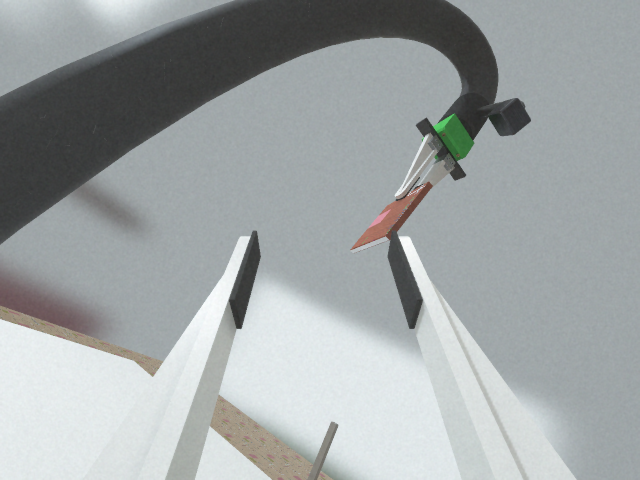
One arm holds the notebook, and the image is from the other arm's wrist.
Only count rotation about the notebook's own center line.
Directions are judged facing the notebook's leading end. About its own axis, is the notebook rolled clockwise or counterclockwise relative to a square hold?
Counterclockwise

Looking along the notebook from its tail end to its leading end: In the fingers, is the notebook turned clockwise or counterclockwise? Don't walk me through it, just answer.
Clockwise

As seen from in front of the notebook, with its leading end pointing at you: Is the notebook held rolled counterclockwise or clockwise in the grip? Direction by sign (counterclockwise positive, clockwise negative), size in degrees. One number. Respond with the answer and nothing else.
9
